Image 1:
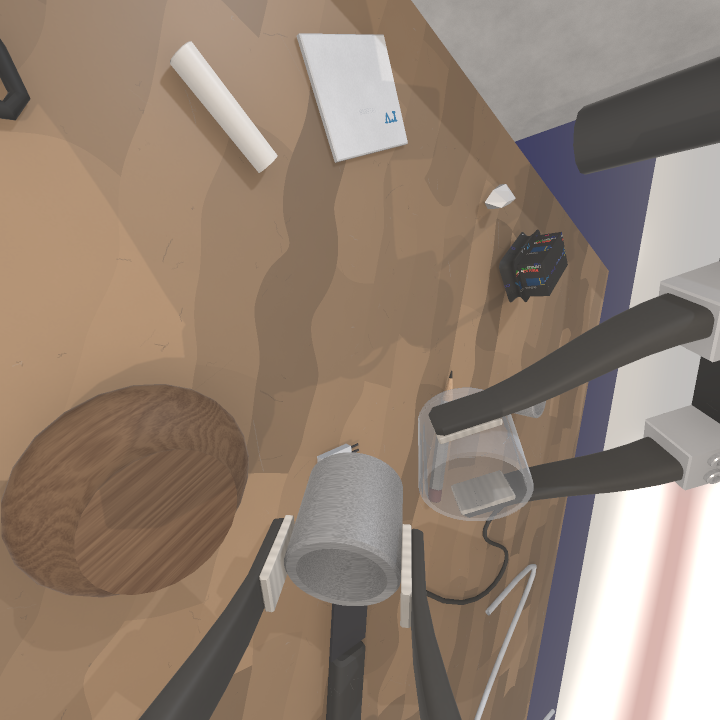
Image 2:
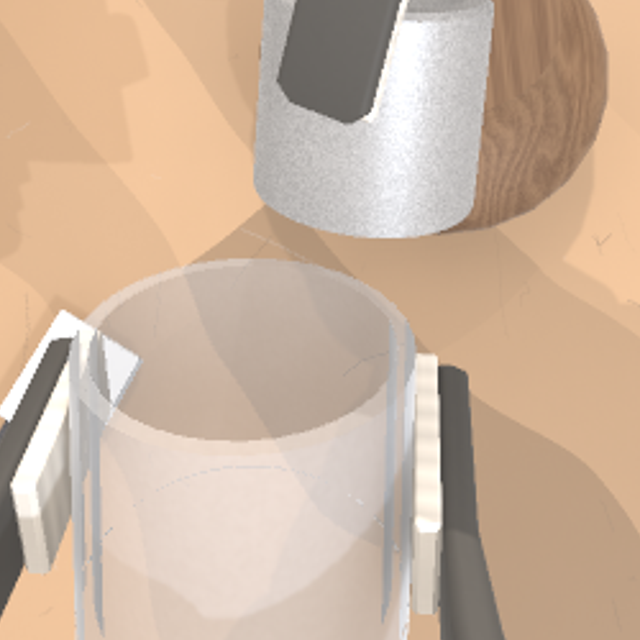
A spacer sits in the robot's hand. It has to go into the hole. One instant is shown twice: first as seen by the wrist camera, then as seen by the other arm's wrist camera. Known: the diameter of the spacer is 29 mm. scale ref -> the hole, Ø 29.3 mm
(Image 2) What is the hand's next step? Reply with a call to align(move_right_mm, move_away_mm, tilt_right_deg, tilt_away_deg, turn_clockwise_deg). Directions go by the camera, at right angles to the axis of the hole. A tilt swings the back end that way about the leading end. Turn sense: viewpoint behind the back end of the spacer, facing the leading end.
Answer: align(-13.0, -33.1, -3, 2, 0)
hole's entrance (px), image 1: [474, 489]
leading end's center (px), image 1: [355, 486]
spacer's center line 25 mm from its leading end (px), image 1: [342, 569]
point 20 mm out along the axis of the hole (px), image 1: [485, 557]
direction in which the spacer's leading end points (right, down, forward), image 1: [0.12, -0.50, 0.86]
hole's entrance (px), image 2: [244, 338]
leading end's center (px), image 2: [362, 184]
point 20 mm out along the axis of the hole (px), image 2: [244, 137]
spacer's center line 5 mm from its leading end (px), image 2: [365, 149]
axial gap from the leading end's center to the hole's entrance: 2 mm
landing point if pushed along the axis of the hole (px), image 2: [362, 199]
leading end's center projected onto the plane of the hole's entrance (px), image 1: [356, 481]
